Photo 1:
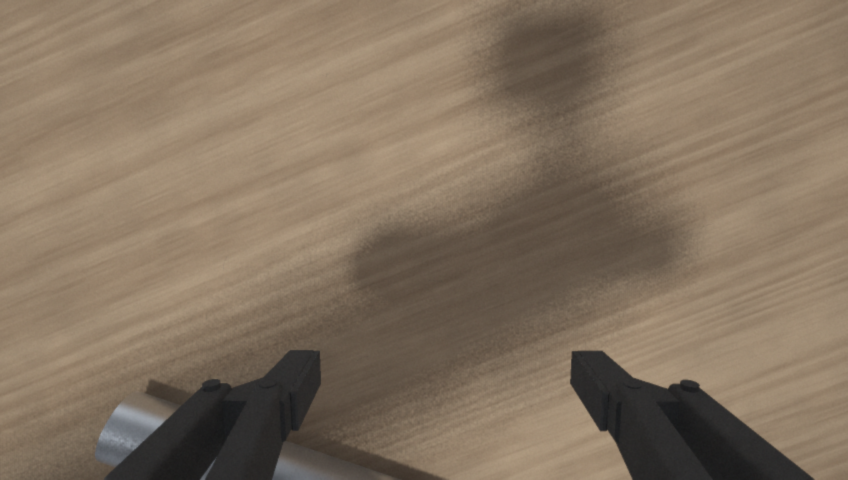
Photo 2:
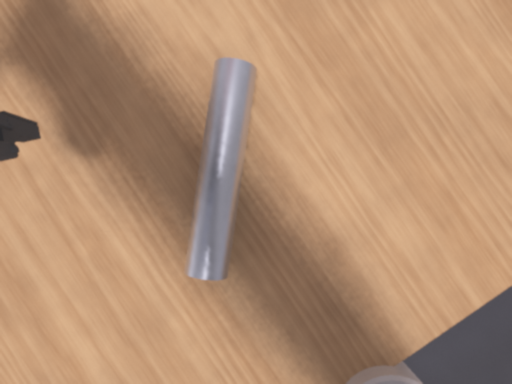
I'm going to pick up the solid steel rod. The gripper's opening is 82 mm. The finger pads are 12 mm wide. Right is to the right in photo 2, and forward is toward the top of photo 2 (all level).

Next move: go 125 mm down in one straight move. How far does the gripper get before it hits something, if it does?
About 104 mm
